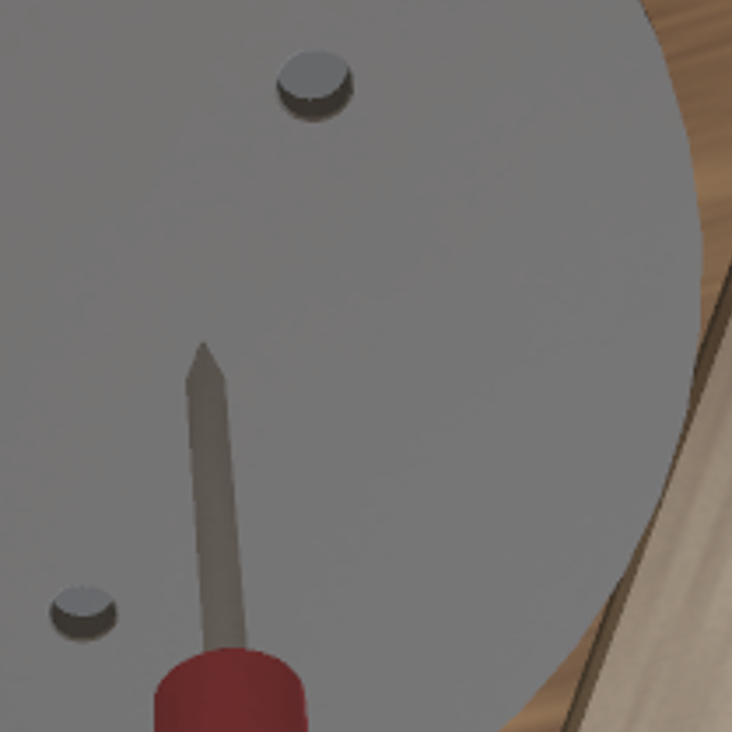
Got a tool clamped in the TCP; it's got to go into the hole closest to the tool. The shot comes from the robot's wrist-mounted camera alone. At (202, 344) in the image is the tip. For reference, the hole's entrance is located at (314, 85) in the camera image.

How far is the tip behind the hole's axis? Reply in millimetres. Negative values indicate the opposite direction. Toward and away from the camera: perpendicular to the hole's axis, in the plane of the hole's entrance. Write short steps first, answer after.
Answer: Tip at (202, 344), hole at (314, 85)
Gap along the axis ≈ 10.0 mm
Pushed straight in, it lands at (197, 244)
Its miss has a component of 147.7 px away from the viewer
Scale that way ≈ 17.52 px/mm
Offset = 147.7 / 17.52 = 8.4 mm
=> 8.4

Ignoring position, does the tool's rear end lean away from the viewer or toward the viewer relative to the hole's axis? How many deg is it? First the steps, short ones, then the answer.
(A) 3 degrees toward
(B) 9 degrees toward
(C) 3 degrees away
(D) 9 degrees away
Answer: Tip at (202, 344)
20 mm back along its center line: (224, 634)
If it were straight, that would be at (216, 583)
The difference has a component of 54.6 px away from the viewer
At about 18.46 px/mm, that's 54.6 / 18.46 = 3.0 mm
Its rear end leans asin(3.0 / 20) = 9° that way, so its tip points toward the viewer
=> D

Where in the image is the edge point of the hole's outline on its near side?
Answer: (311, 51)

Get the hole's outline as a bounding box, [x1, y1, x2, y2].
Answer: [277, 51, 351, 119]

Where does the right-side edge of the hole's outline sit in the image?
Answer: (351, 82)

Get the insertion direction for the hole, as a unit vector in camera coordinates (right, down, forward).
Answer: [-0.07, -0.58, 0.81]

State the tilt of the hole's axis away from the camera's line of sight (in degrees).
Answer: 26 degrees

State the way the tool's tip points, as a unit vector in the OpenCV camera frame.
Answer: [-0.09, -0.69, 0.72]
